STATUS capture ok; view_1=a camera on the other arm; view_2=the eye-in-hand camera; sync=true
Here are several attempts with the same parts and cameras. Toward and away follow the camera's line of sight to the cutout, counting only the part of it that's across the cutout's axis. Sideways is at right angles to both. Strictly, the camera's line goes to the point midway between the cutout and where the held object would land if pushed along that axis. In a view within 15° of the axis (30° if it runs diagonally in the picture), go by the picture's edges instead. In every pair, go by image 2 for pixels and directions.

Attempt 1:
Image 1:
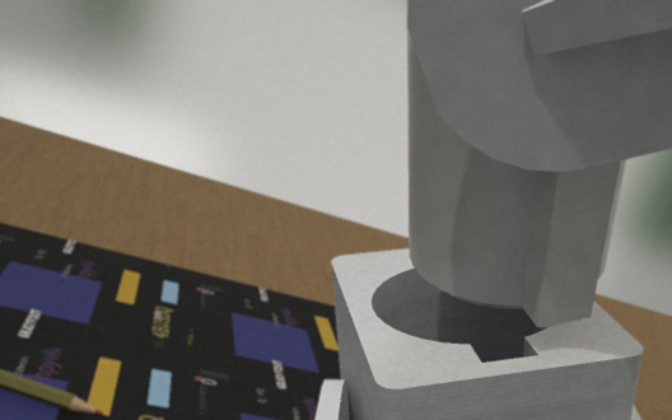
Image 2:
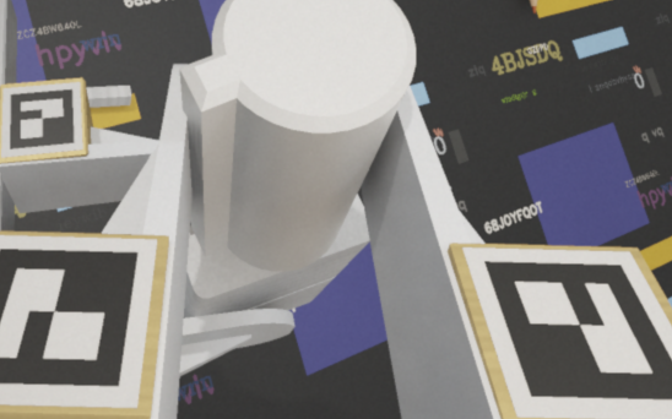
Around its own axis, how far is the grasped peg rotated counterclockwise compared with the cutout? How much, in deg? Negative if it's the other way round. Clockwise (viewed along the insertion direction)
4
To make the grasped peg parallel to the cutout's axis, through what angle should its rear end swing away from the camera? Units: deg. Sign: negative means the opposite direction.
6
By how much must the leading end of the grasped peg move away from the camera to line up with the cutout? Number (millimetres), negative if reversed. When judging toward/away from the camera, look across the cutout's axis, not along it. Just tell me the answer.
2.9
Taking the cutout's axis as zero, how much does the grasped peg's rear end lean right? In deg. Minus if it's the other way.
-7
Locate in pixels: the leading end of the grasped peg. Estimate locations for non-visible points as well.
(276, 208)
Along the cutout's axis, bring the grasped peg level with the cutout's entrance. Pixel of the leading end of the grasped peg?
(270, 218)
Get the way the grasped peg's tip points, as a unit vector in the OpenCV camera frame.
[-0.02, 0.54, 0.84]

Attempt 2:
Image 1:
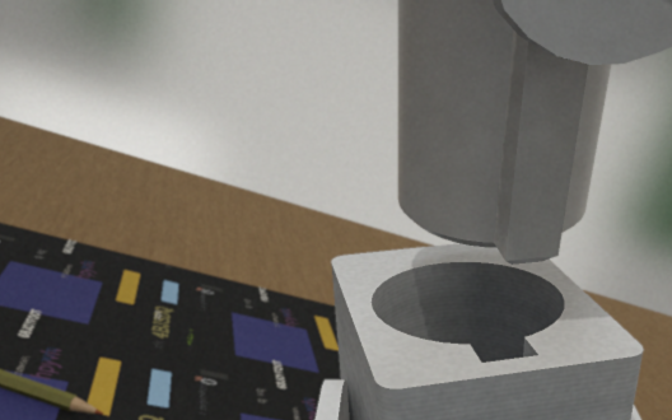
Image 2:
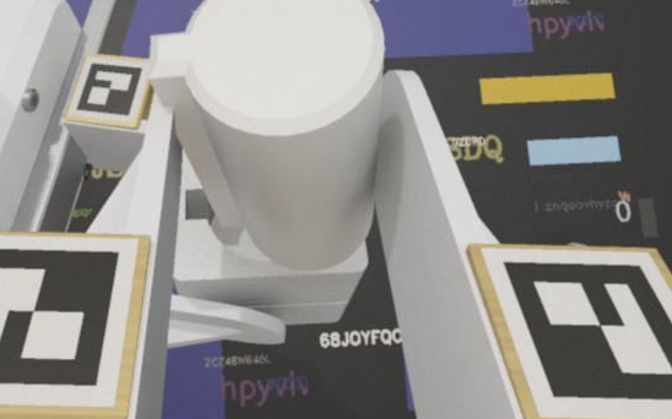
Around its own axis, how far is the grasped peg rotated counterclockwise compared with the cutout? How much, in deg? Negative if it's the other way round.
-2
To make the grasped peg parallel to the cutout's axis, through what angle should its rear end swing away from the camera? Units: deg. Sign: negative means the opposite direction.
1
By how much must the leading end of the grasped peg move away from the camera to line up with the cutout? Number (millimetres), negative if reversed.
3.2
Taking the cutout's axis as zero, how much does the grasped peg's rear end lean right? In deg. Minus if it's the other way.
-7
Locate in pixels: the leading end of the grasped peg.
(307, 208)
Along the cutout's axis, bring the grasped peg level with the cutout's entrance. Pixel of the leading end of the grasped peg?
(303, 224)
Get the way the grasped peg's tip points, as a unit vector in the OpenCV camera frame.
[0.15, 0.53, 0.84]

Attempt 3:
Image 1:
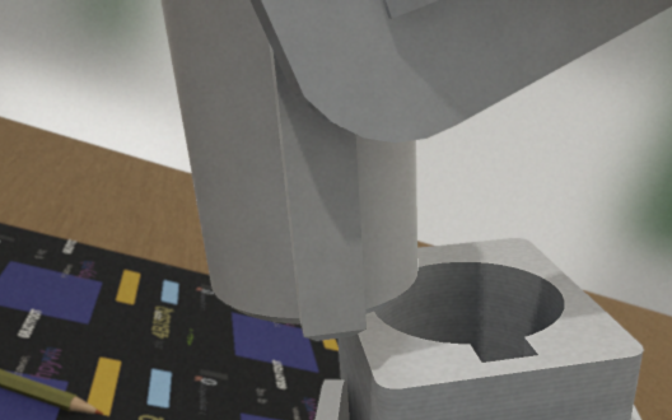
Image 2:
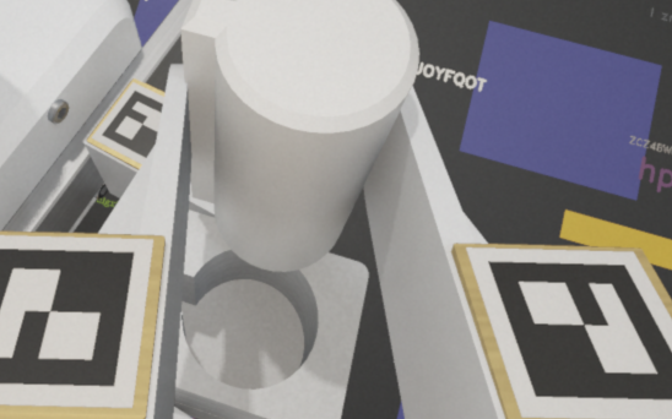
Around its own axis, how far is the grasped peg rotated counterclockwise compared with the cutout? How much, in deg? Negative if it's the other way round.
0
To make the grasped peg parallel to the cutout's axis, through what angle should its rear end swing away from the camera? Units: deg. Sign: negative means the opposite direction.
0
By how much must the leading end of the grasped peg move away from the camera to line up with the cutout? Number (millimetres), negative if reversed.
-16.8
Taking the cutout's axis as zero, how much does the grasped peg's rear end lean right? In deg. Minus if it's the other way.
0
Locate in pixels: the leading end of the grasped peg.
(278, 208)
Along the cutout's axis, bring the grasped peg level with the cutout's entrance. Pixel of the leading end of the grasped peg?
(276, 217)
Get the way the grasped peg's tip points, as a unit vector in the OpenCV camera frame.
[-0.02, 0.54, 0.84]
